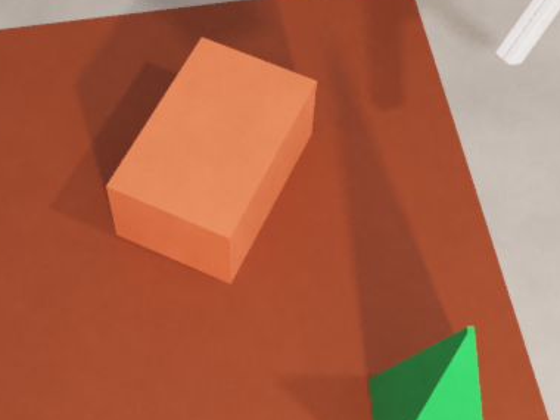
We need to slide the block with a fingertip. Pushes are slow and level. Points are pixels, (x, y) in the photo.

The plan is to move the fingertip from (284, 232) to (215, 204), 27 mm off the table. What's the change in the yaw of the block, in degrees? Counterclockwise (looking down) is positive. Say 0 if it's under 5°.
-18
